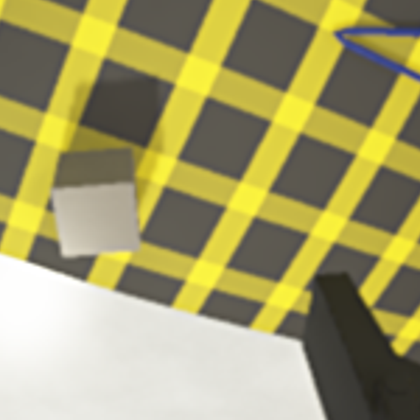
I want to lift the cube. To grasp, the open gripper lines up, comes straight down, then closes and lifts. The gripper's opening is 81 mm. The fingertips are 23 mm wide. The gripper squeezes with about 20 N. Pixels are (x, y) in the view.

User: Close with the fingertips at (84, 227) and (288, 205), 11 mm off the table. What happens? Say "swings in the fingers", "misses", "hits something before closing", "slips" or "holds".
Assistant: hits something before closing
